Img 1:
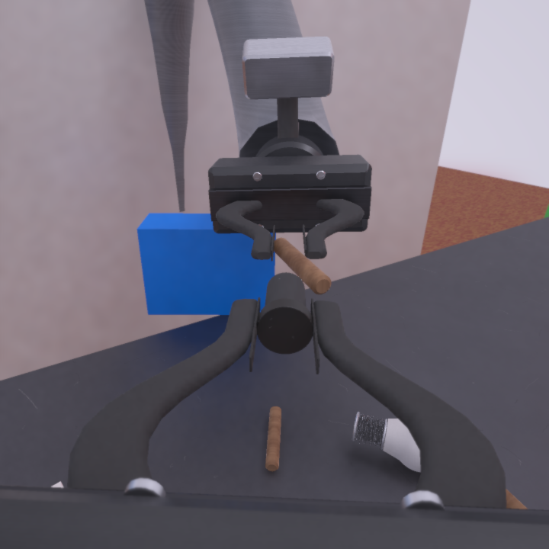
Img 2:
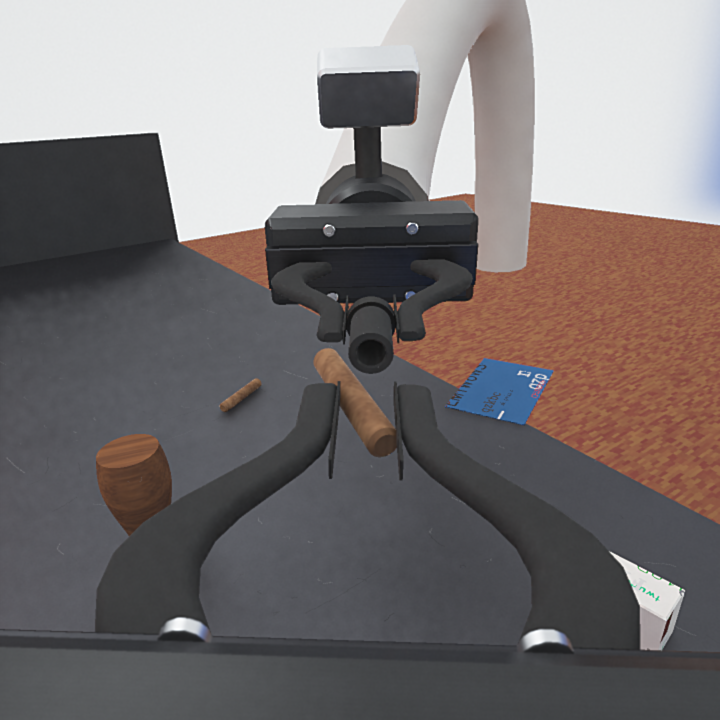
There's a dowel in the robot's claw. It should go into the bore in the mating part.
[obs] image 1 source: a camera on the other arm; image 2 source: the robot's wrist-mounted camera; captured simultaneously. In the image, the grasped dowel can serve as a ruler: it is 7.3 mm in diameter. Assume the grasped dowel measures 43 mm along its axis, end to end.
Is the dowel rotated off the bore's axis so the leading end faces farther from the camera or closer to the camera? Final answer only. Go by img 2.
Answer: Farther

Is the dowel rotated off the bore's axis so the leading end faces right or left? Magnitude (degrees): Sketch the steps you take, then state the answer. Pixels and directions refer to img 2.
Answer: Leading end at [325, 358]
30 mm back along its center line: [363, 413]
If it were straight, that would be at [314, 417]
The difference has a component of 48.3 px right
At about 4.45 px/mm, that's 48.3 / 4.45 = 10.9 mm
Its back end leans asin(10.9 / 30) = 21° that way, so its leading end points left
Answer: 21 degrees left

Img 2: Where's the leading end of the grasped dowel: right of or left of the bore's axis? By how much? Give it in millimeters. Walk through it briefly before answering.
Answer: Leading end at [325, 358], bore at [370, 353]
Gap along the axis ≈ 3.1 mm
Pushed straight in, it lands at [326, 354]
Its miss has a component of 44.6 px left
Scale that way ≈ 3.6 px/mm
Offset = 44.6 / 3.6 = 12.4 mm
Answer: 12.4 mm left

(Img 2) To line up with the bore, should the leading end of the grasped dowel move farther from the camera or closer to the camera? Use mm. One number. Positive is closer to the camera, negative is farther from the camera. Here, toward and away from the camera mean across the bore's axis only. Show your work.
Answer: Img 2: leading end at [325, 358], bore at [370, 353]
Img 1: leading end at [322, 286], bore at [285, 289]
Let g be the gap along the axis, d the offset away from img 2's camera, and s the offset to the right in img 2
s ≈ -12.4 mm
In img 2 it looks 1.4 mm out along the axis: 0.43 g + 0.9 d + 0.09 s = 1.4
In img 1 it looks 1.5 mm out along the axis: 0.45 g - 0.89 d - 0.1 s = 1.5
Solving: g = 3.1 mm, d = 1.3 mm
Answer: 1.3
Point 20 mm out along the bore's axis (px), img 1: [286, 265]
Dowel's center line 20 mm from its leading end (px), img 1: [300, 264]
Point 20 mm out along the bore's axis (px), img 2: [370, 389]
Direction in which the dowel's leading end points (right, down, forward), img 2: [-0.33, -0.42, 0.84]
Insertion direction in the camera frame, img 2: [0.04, -0.45, 0.89]
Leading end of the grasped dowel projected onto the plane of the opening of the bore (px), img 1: [323, 290]

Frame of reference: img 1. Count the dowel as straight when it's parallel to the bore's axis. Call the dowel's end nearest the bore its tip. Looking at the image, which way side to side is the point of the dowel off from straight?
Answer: Right
